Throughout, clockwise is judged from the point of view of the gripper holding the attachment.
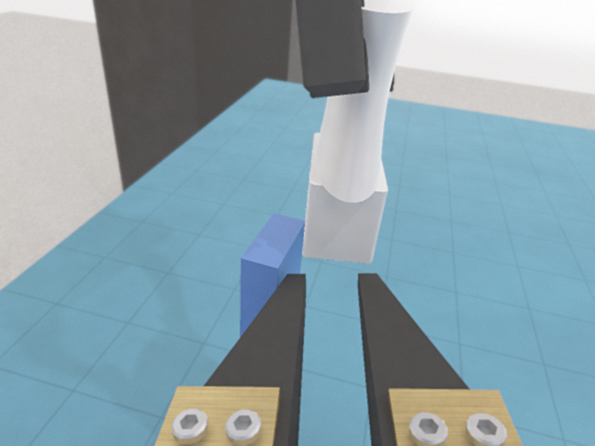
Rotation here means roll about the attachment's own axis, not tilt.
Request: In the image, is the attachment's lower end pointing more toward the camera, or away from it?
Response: Away
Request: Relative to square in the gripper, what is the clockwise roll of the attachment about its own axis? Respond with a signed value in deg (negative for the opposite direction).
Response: -16.3
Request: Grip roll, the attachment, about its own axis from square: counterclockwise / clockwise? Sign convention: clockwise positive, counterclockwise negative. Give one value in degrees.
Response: -16.3
